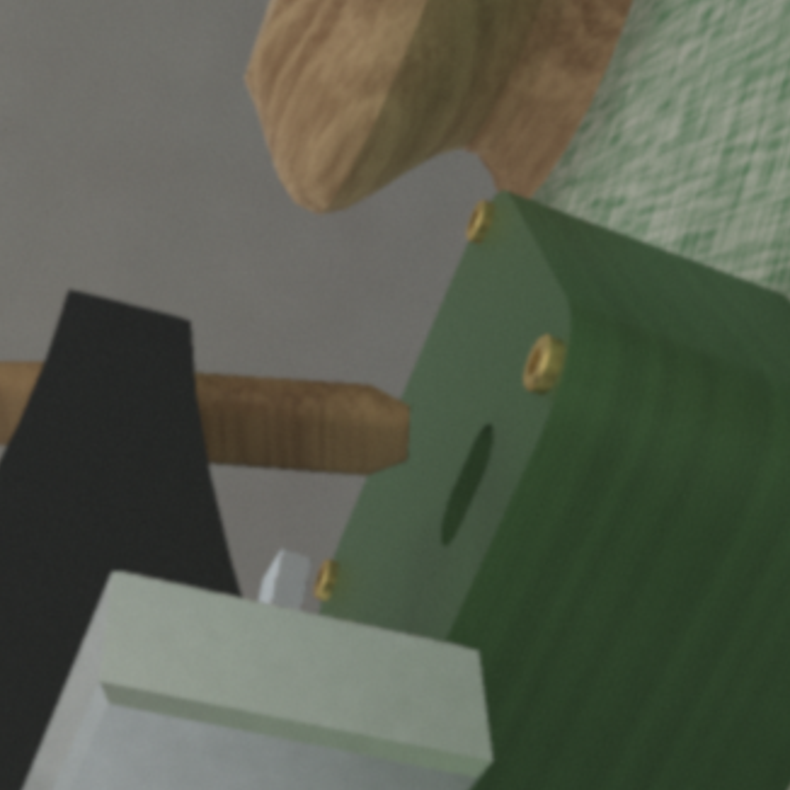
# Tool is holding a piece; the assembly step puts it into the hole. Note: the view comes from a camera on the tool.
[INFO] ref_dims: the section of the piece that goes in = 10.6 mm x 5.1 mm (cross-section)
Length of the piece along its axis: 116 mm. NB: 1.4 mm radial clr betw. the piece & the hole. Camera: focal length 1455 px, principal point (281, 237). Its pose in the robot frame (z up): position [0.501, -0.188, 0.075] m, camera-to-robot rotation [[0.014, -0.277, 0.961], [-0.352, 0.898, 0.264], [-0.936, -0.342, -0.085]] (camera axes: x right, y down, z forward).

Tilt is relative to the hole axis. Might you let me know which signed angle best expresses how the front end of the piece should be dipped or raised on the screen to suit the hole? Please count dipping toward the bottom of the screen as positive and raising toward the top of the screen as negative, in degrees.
+15°

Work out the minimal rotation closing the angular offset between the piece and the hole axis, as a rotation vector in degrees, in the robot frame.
[19, -7, 0]

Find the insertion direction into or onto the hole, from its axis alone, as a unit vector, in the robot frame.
[0.00, 0.00, -1.00]

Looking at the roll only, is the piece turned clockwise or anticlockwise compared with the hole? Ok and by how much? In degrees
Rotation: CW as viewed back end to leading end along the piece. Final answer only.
21° clockwise

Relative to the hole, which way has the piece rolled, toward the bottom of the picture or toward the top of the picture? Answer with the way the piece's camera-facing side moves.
Down

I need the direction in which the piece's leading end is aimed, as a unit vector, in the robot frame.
[-0.12, -0.33, -0.94]

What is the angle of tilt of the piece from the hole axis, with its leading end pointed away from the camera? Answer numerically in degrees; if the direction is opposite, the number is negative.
-14
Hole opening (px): (466, 484)
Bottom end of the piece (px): (408, 433)
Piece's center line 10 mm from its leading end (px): (308, 426)
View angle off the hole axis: 75°
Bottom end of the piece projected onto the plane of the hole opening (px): (478, 458)
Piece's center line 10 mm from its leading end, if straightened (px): (314, 400)
